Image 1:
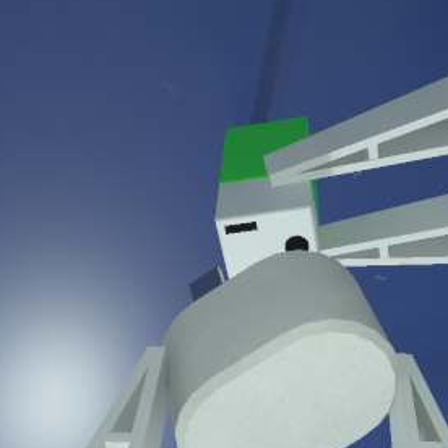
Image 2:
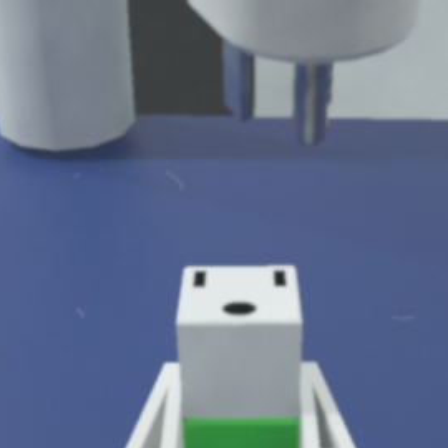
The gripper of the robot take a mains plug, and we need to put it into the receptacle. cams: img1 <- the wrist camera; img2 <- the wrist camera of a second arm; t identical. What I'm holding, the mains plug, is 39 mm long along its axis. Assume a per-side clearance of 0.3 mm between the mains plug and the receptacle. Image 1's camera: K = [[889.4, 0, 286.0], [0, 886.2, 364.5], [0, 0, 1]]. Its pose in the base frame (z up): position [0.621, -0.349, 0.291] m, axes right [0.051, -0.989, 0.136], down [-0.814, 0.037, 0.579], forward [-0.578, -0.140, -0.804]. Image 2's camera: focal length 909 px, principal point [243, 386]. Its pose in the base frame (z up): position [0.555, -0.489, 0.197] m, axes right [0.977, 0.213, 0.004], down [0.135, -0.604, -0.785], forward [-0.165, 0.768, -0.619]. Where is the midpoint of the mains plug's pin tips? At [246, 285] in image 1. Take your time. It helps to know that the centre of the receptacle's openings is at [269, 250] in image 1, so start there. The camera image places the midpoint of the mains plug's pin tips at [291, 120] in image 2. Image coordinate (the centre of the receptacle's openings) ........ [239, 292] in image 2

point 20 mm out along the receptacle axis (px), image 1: [268, 301]
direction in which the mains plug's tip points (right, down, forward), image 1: [-0.21, -0.58, 0.79]
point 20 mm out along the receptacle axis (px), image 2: [237, 163]
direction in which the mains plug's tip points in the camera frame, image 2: [0.01, 0.74, 0.68]
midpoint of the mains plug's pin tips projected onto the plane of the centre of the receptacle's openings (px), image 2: [289, 283]
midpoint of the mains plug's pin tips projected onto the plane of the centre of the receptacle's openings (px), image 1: [250, 220]
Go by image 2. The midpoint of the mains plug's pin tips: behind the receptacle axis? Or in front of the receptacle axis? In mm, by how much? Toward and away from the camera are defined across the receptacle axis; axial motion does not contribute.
behind, 3 mm
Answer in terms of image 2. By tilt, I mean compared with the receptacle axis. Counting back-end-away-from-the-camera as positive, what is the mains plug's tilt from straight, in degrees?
-12.3 degrees
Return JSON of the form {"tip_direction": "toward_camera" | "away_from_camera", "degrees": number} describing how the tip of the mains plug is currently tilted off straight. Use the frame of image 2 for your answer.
{"tip_direction": "away_from_camera", "degrees": 12.3}
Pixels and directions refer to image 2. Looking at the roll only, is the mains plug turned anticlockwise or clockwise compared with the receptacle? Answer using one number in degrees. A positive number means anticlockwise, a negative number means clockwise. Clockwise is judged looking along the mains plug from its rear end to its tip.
+21.5
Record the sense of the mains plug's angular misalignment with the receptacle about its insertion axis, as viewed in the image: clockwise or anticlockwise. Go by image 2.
anticlockwise
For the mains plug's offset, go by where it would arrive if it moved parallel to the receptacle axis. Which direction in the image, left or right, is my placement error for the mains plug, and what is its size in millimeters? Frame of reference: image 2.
Right, 8 mm
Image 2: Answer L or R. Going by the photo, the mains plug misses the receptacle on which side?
R
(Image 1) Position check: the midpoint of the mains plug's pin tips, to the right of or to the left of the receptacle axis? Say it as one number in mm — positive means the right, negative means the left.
-4
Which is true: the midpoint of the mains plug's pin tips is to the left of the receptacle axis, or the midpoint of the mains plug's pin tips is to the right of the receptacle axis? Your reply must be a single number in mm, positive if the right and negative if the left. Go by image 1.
-4
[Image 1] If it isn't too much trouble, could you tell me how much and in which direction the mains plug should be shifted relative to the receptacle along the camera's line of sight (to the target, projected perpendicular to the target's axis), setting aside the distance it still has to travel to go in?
7 mm away from the camera
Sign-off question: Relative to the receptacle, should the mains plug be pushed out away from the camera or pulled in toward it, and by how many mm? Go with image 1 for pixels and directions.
Out away from the camera, 7 mm
